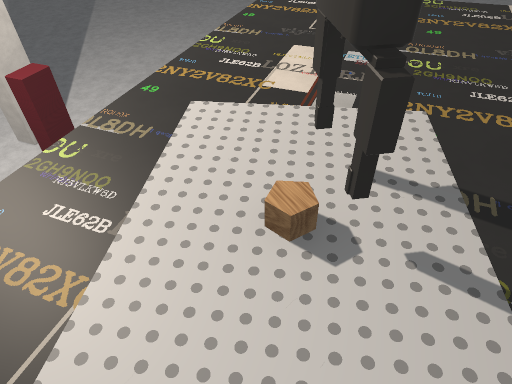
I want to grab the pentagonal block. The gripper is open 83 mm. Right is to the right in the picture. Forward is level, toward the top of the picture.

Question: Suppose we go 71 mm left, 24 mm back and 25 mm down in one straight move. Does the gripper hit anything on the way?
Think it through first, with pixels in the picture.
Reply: Path of the gripper's tip: (337, 155) to (251, 199)
Height above the table: 37 mm to 11 mm
After 27 mm, a finger hits the pentagonal block at (313, 205).
Answer: Yes.
